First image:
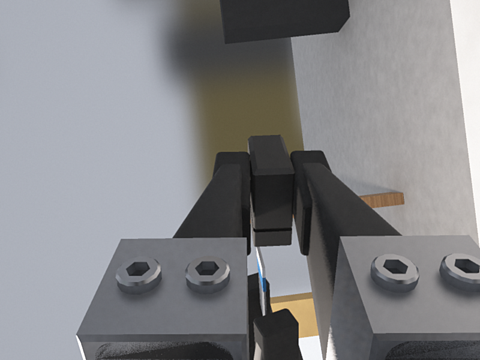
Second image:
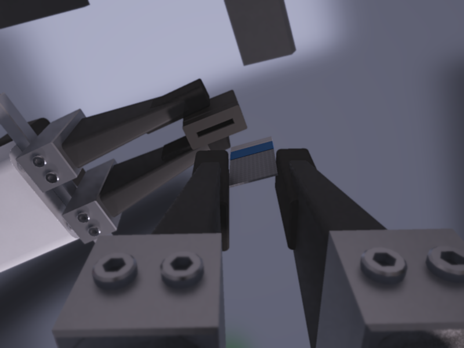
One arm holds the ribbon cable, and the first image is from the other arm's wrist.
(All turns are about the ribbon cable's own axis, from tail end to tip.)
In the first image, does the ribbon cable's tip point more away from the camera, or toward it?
toward
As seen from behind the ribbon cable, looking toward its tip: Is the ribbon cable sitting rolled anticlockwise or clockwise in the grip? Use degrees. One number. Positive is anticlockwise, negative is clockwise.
+16
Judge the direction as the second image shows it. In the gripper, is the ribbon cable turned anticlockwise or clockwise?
anticlockwise
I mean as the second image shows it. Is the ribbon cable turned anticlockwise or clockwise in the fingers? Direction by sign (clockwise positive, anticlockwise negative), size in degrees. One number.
-16
